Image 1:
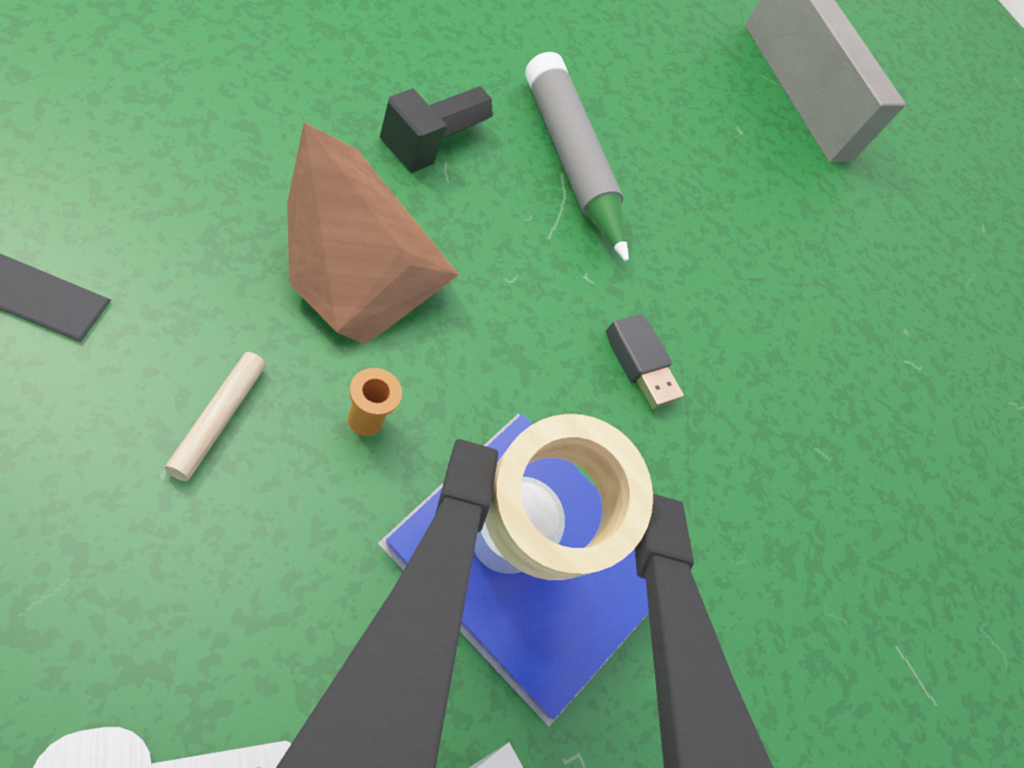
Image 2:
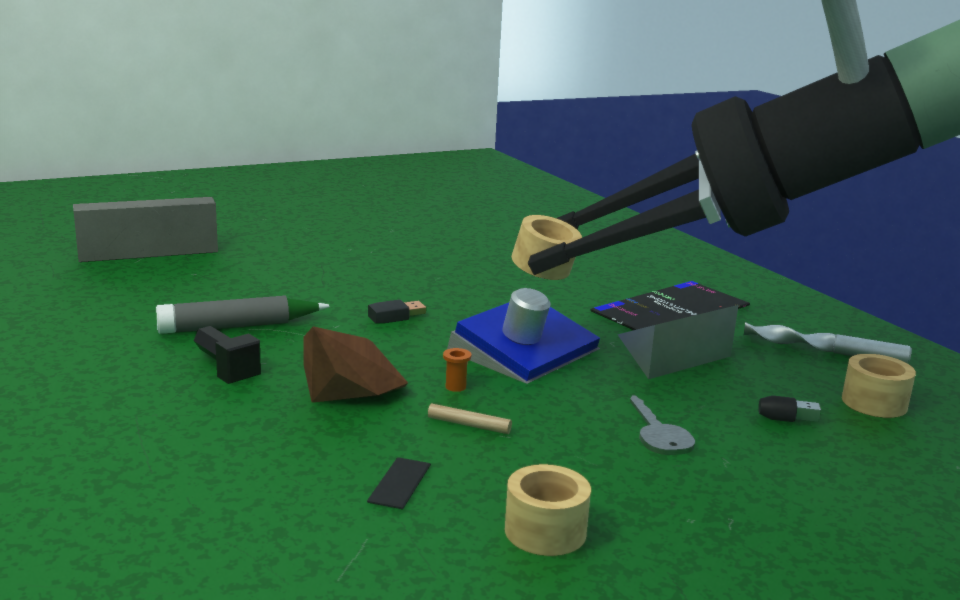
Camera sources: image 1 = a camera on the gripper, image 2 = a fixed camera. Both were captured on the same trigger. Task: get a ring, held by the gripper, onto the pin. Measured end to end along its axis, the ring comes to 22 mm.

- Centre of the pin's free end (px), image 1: (523, 517)
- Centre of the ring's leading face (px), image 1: (553, 507)
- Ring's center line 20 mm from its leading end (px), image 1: (573, 493)
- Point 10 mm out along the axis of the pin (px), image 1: (530, 510)
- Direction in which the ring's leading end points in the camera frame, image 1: [-0.17, 0.29, 0.94]
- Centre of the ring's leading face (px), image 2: (540, 264)
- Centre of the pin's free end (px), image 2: (531, 296)
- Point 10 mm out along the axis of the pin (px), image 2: (536, 281)
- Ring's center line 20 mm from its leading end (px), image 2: (551, 232)
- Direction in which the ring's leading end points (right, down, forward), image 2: [-0.26, 0.84, 0.47]
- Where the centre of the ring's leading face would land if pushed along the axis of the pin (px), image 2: (532, 293)
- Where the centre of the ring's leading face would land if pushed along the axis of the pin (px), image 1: (538, 521)
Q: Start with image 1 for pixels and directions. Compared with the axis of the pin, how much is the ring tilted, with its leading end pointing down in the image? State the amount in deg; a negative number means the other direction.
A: -2.8
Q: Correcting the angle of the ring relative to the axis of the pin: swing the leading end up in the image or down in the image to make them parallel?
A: Down
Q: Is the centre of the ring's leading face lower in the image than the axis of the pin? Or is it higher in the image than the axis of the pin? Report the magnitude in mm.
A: Lower, 0.8 mm
